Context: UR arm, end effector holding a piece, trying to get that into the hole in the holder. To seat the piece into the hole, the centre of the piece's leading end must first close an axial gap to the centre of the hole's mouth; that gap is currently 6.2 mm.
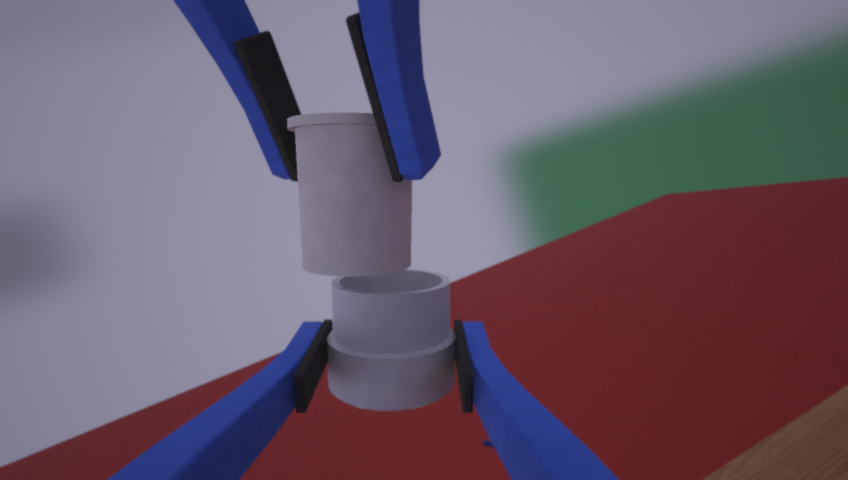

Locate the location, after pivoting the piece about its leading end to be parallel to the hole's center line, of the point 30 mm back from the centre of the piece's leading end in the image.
[355, 132]
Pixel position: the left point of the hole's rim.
[339, 281]
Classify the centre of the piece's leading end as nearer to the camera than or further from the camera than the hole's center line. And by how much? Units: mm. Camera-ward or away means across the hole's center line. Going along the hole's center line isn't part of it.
Nearer, 11.5 mm
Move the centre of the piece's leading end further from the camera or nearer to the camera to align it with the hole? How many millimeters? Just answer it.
Further, 11.5 mm
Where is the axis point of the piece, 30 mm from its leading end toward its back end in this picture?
[355, 132]
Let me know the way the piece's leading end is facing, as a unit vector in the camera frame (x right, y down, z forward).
[0.00, 0.99, 0.13]
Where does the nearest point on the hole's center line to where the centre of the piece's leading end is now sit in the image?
[391, 256]
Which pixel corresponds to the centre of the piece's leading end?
[357, 265]
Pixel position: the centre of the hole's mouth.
[391, 280]
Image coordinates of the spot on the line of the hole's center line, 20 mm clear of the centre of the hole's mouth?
[390, 202]
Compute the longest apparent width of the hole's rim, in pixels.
103 px
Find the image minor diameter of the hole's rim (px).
23 px
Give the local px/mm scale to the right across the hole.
3.9
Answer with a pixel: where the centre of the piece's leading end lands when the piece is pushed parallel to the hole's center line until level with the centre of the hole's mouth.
[358, 291]
